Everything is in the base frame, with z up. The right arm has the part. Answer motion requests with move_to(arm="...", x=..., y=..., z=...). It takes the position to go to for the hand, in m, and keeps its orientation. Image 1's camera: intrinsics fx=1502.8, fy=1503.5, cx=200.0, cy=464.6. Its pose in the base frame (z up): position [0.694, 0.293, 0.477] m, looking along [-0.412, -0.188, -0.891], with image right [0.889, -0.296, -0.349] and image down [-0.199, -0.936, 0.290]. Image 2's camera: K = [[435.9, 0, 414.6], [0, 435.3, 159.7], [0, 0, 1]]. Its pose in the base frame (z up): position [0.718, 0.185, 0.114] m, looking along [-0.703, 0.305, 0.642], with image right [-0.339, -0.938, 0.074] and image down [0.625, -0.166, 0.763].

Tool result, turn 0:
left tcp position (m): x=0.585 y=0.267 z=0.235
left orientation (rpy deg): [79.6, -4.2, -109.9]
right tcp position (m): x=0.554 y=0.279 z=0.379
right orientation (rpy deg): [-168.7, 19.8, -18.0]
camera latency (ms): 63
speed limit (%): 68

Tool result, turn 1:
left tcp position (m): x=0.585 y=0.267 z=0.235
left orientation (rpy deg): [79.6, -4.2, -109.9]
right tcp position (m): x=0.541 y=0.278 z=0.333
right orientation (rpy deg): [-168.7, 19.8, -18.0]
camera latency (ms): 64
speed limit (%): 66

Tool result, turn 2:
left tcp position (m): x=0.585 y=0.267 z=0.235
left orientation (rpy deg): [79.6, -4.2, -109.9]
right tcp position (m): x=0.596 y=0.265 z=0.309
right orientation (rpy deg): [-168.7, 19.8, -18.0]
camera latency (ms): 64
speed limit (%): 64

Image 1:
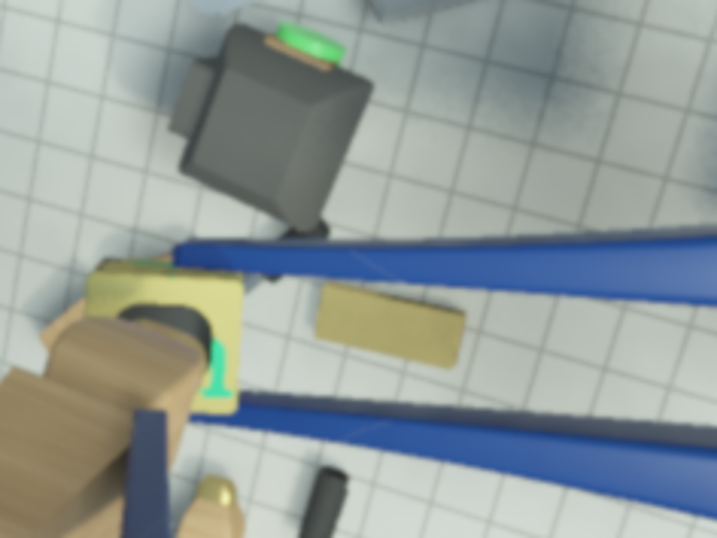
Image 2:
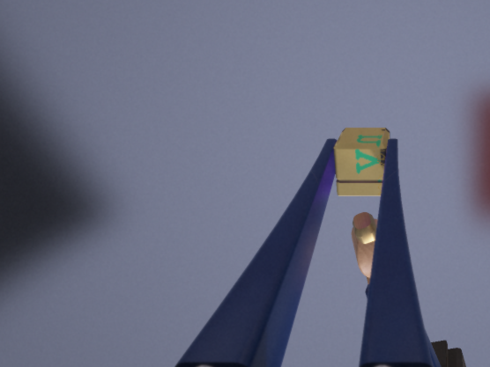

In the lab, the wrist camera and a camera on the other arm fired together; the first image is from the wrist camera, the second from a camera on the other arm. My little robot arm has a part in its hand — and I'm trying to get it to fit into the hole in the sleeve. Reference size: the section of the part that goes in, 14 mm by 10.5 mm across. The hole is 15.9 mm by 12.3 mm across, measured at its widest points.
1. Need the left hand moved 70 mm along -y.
move_to(arm="left", x=0.585, y=0.197, z=0.235)
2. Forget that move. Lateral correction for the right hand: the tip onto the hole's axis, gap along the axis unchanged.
move_to(arm="right", x=0.593, y=0.264, z=0.310)
